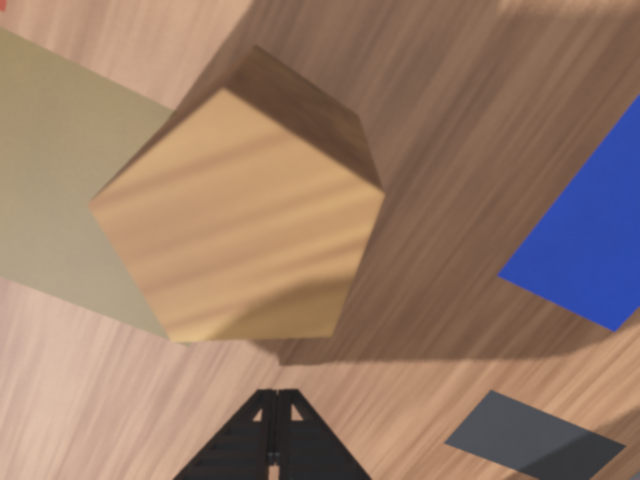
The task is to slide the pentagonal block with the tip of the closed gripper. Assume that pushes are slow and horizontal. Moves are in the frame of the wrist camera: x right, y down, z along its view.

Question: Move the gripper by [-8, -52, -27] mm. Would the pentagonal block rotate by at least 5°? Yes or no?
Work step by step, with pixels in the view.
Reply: The push goes from [278, 395] to [229, 189].
In the view, it goes mostly up.
The center of mass is at [255, 185]. Projected to the push's height, it's at [261, 161].
The push's line passes left of the center of mass.
Pushing up, left of the center of mass, turns it clockwise.
Answer: Yes

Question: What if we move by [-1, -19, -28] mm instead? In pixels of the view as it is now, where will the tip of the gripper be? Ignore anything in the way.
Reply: [261, 346]

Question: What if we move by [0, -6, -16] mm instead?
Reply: [272, 389]
